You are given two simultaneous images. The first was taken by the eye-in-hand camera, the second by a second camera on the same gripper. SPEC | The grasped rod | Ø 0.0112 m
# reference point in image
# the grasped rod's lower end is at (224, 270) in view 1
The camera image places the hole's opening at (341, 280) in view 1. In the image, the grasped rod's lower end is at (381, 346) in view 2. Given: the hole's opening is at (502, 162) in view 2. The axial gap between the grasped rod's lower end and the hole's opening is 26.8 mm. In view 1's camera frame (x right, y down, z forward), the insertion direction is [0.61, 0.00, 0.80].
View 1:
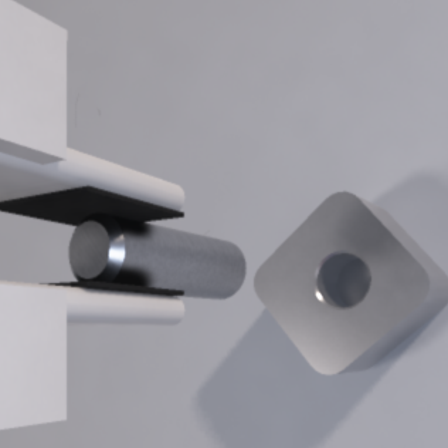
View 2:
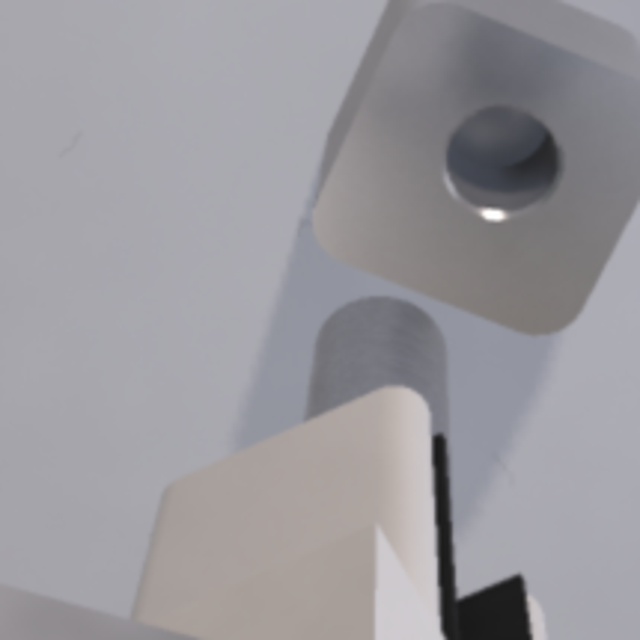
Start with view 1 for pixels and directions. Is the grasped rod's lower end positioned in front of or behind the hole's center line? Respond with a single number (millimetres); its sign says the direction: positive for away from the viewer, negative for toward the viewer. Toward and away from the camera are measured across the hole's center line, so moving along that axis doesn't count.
12.6
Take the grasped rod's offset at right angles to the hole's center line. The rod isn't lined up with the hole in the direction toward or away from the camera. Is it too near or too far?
Too far
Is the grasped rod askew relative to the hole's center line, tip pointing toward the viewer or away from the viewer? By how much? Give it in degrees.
0.0 degrees
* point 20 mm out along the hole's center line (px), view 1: (301, 273)
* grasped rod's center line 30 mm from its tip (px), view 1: (122, 255)
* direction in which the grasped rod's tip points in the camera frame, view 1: [0.61, 0.00, 0.80]
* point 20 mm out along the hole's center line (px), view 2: (515, 255)
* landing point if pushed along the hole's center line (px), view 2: (389, 207)
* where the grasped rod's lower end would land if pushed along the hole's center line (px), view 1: (286, 280)
